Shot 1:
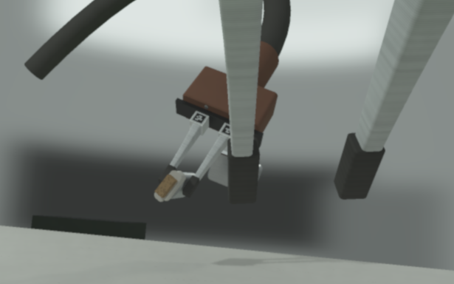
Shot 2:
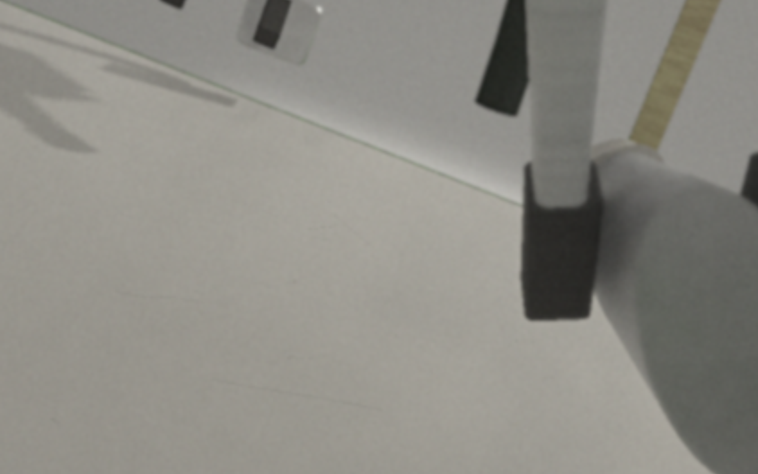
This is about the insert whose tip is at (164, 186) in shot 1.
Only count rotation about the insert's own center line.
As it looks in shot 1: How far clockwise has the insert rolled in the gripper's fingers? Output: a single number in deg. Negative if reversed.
16
